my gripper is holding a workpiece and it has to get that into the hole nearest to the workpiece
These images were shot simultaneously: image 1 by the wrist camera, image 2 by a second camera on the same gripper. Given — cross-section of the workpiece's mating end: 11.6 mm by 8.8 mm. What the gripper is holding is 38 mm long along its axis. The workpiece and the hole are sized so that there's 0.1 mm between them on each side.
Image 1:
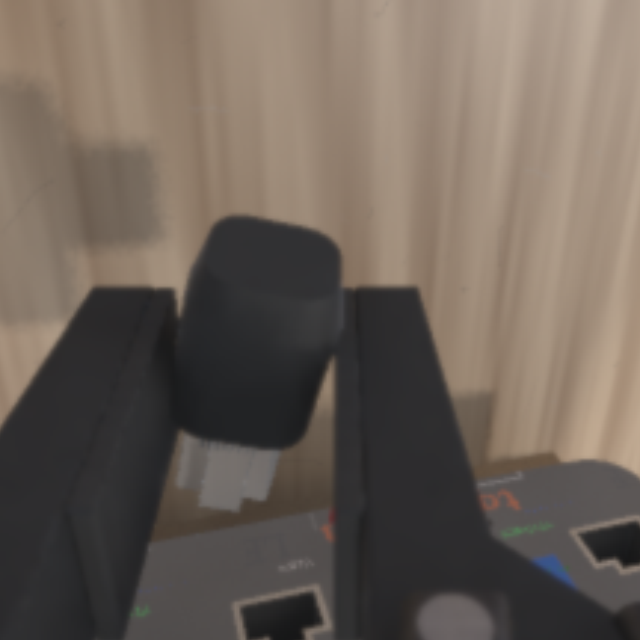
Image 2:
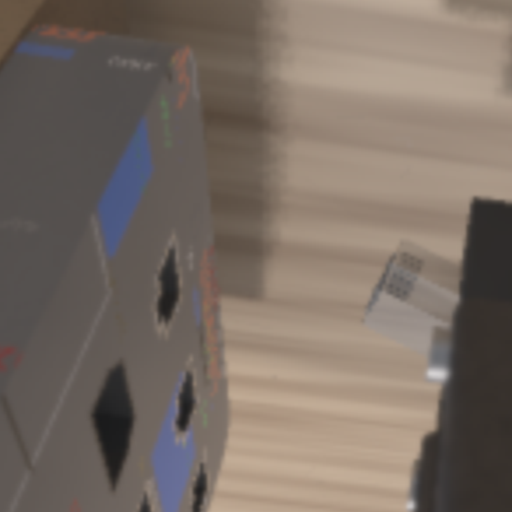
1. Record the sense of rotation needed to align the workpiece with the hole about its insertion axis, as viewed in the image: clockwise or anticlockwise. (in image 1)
anticlockwise

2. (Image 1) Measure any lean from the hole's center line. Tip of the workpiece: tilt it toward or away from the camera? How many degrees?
Toward, 15°

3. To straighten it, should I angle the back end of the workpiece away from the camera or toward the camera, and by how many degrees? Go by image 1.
Away from the camera, 15 degrees

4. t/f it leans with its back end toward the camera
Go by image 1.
true

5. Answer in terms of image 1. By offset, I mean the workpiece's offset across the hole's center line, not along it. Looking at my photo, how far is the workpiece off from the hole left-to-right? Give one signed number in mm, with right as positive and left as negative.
-6.6 mm

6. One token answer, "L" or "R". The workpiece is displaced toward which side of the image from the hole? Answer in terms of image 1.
L

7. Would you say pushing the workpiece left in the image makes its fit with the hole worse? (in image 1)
Yes

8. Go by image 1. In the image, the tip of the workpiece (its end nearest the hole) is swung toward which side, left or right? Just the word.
left
